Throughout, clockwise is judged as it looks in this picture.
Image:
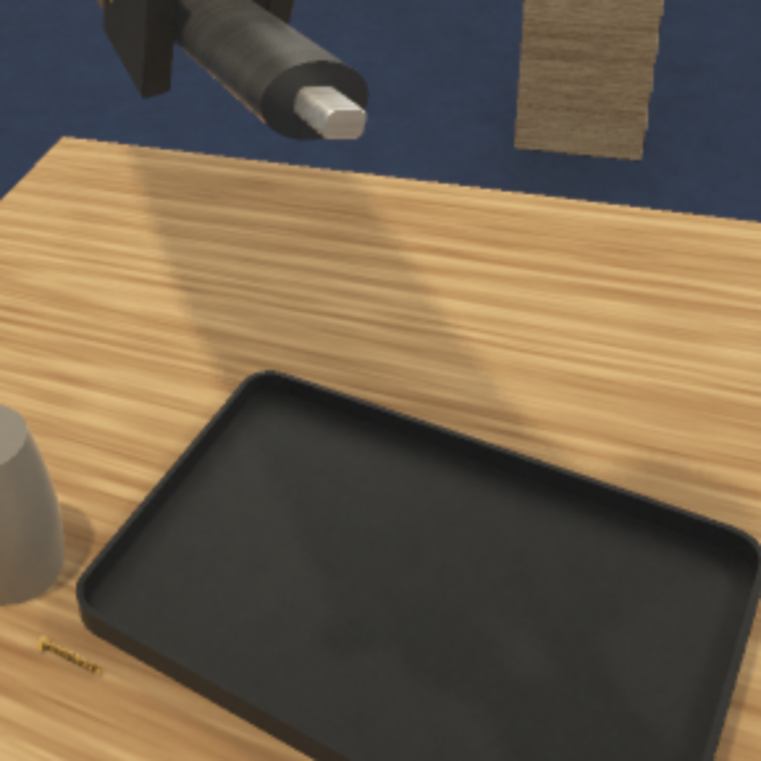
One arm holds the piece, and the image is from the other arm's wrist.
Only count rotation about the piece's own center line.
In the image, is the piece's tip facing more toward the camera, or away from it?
Toward
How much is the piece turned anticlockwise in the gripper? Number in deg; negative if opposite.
-16
